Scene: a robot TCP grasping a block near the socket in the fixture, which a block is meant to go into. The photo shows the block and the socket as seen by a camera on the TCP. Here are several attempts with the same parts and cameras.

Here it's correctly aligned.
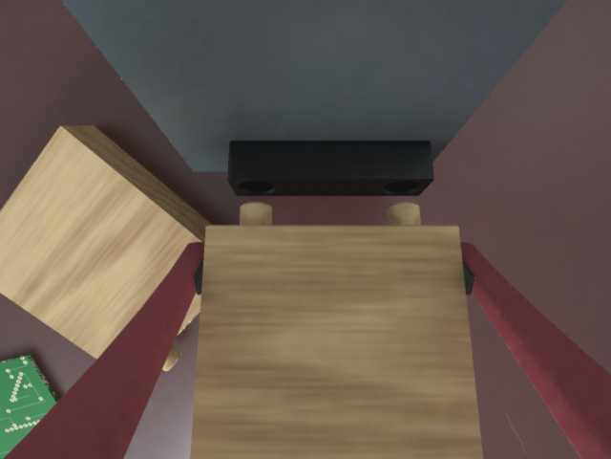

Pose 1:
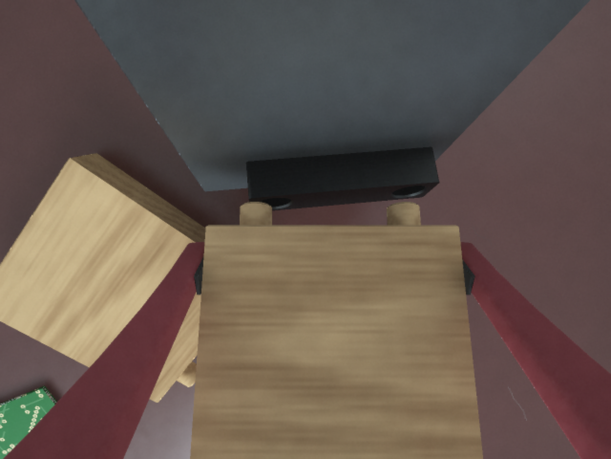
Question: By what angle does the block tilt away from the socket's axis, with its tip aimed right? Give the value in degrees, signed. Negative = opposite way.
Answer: 6.0

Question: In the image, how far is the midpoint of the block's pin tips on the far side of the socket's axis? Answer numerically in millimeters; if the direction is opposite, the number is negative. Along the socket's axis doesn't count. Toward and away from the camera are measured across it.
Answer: -6.9

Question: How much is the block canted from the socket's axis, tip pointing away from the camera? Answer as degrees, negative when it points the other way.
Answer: 1.4

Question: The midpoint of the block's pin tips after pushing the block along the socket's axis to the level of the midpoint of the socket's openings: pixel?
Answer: [327, 192]

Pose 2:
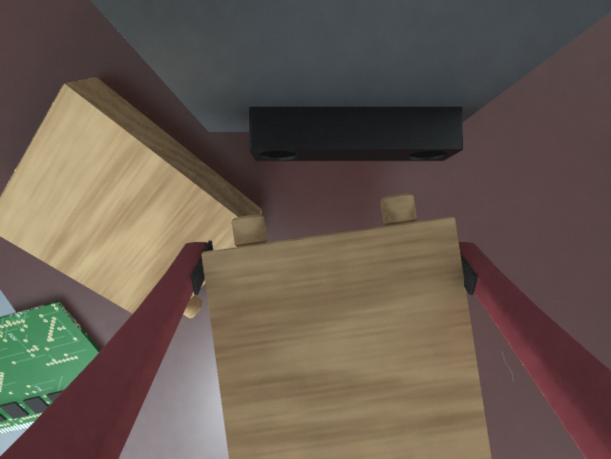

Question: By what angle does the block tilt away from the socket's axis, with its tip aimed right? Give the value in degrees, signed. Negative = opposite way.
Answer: -8.0

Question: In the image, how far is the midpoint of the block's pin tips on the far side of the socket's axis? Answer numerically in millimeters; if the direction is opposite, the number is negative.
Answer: -1.0

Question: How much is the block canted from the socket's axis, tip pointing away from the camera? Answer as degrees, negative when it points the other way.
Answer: -1.0

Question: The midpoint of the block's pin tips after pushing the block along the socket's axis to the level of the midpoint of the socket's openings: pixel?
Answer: [321, 155]

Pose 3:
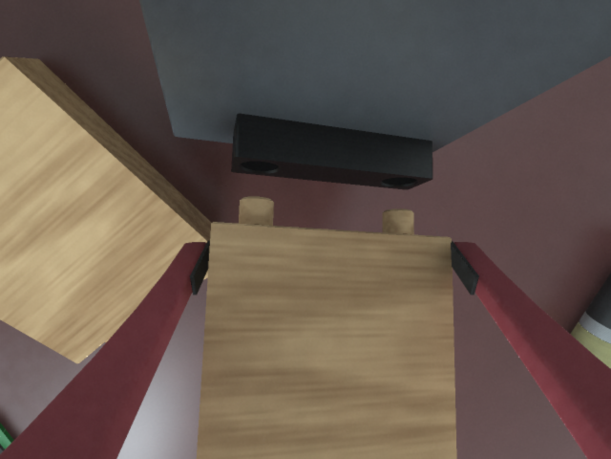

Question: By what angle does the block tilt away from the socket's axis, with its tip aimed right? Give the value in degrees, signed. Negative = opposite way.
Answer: 0.0

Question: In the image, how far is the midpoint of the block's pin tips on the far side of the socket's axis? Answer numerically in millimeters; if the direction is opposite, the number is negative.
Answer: 0.1

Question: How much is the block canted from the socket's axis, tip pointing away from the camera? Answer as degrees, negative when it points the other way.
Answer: -0.2

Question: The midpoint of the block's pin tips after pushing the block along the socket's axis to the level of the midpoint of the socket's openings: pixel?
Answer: [331, 175]

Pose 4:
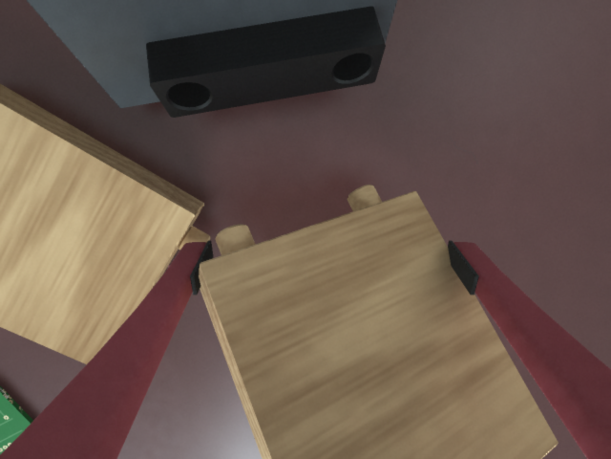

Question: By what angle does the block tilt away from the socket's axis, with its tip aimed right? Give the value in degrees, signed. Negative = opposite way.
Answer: -13.0

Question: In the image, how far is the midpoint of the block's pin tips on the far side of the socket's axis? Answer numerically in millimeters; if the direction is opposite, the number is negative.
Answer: 17.8

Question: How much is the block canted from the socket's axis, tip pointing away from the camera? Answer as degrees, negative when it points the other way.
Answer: 0.3

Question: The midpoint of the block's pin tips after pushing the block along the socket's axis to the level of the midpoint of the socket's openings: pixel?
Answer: [283, 123]

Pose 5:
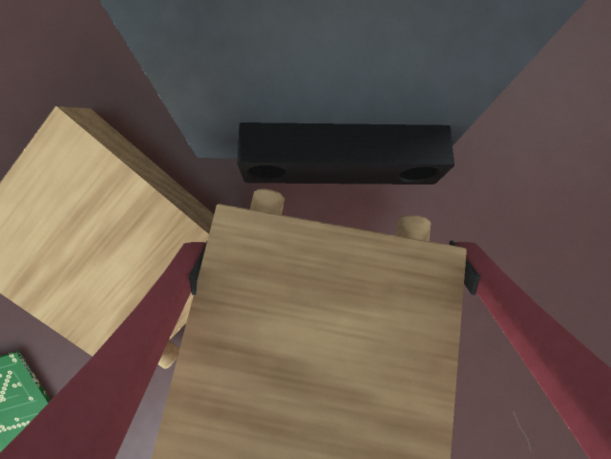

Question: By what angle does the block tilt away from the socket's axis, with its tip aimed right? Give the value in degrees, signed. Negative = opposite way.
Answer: 10.4

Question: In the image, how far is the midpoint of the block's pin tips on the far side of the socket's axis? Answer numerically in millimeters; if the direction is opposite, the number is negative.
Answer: 5.2

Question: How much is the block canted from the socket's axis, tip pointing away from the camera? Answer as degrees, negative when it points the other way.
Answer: 1.4

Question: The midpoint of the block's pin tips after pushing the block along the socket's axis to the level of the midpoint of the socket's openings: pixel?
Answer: [340, 181]

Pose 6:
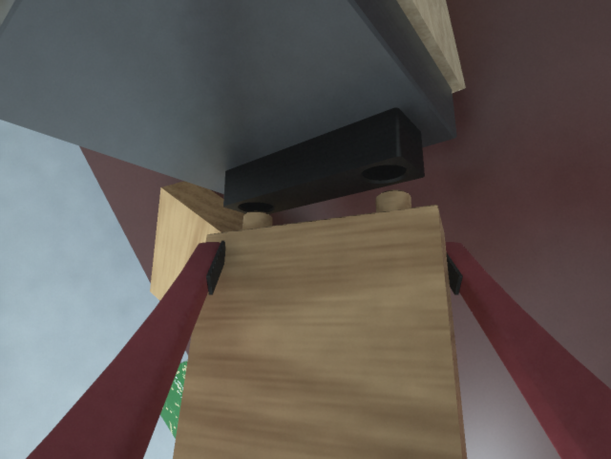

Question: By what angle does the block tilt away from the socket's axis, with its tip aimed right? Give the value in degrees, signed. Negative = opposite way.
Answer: 2.3

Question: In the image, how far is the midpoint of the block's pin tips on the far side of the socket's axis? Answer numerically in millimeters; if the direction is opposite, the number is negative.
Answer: 8.4

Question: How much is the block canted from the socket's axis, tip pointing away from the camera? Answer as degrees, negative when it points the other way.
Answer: 7.4

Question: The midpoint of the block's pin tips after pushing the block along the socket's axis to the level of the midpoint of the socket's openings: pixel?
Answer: [320, 203]

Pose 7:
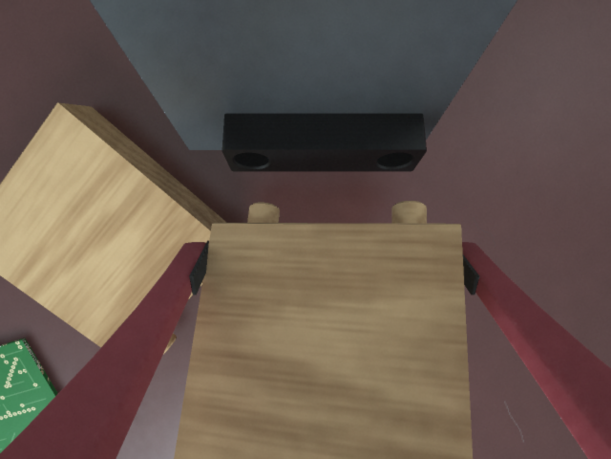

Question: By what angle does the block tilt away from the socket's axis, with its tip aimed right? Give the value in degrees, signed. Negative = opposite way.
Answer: 4.4

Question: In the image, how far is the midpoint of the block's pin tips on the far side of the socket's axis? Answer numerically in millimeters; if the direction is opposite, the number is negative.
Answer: 2.0

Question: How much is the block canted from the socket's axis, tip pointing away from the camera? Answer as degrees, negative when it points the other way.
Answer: 2.2

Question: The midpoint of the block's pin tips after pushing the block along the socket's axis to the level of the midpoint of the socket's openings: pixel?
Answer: [332, 164]
